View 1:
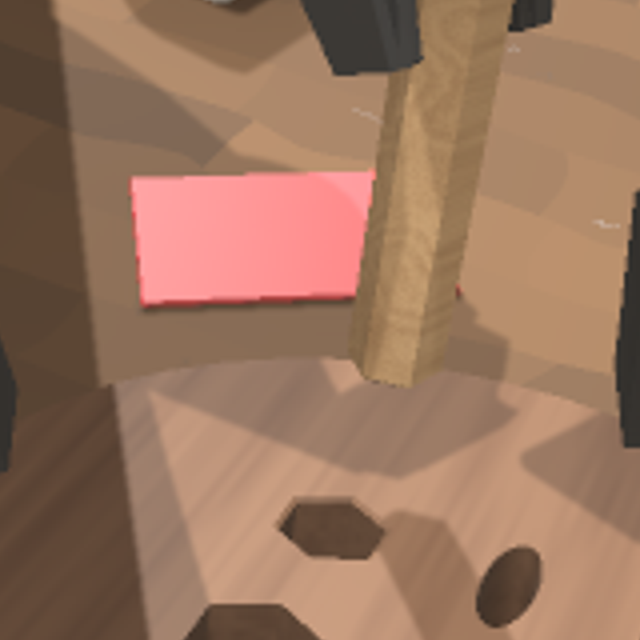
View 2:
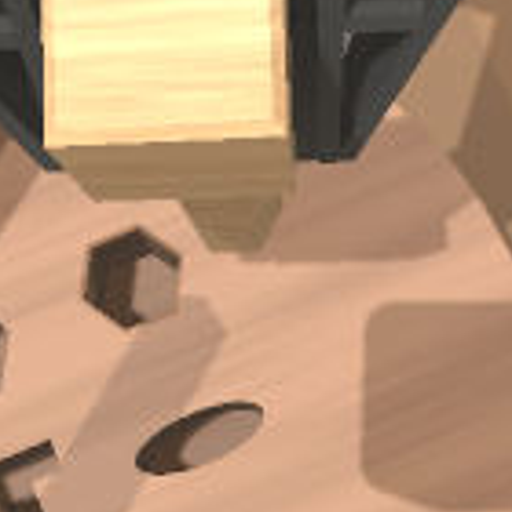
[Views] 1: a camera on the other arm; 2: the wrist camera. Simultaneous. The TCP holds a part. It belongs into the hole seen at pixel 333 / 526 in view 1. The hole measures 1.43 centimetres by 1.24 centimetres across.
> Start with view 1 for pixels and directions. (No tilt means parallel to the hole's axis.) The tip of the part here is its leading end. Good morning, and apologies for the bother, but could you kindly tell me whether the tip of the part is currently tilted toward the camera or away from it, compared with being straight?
Away
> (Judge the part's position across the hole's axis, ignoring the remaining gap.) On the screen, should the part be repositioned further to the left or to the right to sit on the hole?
It should be repositioned further to the left.
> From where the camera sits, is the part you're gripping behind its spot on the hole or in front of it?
Behind
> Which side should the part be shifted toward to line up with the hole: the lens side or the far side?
the lens side
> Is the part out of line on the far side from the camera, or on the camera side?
On the far side from the camera, 15.5 mm.
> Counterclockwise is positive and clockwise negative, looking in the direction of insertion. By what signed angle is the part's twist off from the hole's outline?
-21.9°
